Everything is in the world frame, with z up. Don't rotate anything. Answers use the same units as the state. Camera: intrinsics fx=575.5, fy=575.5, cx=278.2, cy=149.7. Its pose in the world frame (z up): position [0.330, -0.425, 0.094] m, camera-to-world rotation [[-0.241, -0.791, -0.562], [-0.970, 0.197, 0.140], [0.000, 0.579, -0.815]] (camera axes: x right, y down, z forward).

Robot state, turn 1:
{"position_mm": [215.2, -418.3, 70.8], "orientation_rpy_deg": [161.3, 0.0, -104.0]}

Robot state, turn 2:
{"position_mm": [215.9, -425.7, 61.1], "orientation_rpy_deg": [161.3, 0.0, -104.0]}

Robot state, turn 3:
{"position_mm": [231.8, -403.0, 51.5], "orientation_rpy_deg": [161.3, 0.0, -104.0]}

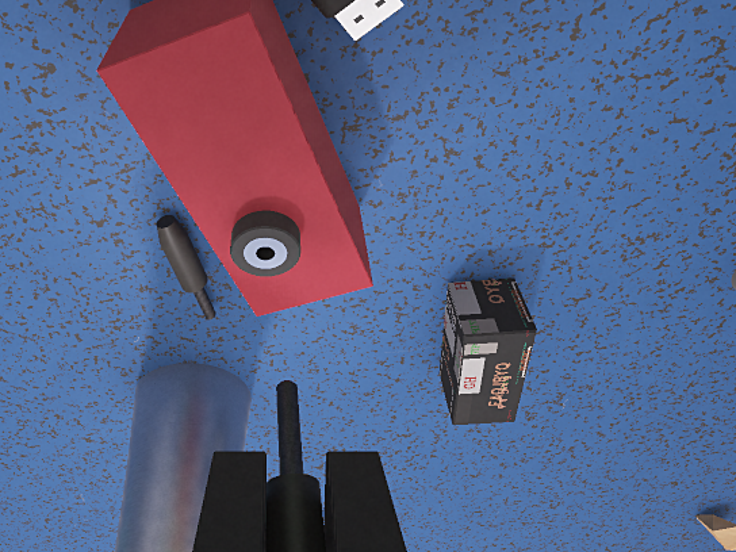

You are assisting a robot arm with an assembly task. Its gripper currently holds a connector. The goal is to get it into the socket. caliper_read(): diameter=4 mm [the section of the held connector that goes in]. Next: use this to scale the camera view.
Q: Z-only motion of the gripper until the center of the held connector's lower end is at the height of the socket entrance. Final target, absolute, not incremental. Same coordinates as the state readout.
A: [231.8, -403.0, 17.0]
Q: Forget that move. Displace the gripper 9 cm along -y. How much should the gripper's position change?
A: [0.0, -90.0, 0.0]
